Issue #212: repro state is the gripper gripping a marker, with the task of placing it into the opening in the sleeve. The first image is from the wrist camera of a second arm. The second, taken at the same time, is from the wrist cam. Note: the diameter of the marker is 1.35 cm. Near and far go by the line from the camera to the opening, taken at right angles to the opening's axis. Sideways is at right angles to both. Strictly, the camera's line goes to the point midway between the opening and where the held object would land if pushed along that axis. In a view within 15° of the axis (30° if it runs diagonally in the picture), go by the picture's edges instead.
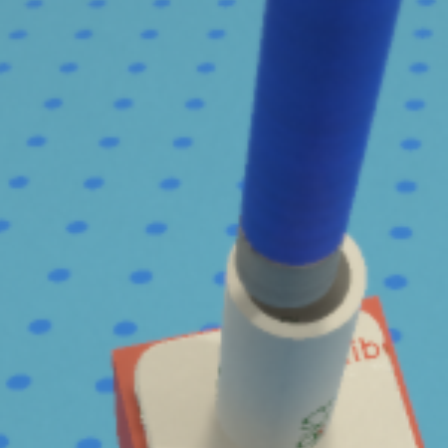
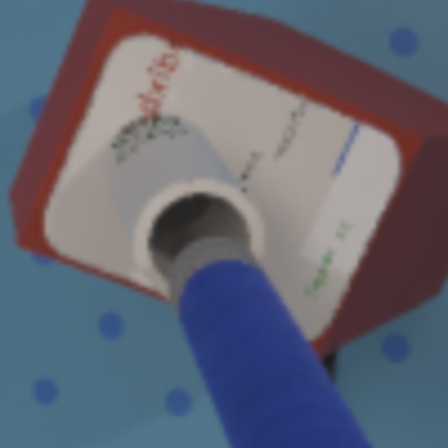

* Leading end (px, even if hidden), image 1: [285, 265]
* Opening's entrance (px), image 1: [296, 274]
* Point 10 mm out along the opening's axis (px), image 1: [302, 240]
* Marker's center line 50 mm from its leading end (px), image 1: [324, 45]
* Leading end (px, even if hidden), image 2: [214, 281]
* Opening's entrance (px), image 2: [199, 242]
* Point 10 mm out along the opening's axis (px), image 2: [210, 262]
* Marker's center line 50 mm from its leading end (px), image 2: [277, 405]
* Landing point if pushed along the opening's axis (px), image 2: [205, 264]
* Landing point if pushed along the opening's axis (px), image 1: [281, 292]
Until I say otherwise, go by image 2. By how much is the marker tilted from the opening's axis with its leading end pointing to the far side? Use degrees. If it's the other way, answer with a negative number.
1.4
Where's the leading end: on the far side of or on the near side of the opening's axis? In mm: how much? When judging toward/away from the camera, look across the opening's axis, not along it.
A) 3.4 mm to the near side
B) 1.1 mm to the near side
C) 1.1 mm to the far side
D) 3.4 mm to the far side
D
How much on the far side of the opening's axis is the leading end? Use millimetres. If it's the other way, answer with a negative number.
3.4
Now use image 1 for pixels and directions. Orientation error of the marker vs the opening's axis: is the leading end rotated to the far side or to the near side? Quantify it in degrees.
Near side, 1.3°
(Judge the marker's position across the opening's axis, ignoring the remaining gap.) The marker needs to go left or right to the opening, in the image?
Right
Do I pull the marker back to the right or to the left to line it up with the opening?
right
